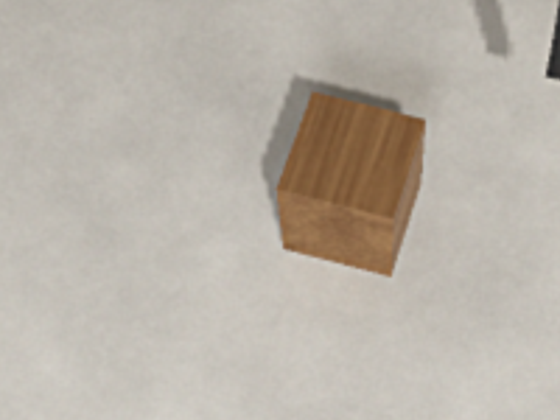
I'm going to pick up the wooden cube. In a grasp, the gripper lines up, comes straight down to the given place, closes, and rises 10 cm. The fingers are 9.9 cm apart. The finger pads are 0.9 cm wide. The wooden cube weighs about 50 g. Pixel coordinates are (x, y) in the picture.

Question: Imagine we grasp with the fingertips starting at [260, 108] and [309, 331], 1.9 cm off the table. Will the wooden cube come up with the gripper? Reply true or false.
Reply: false
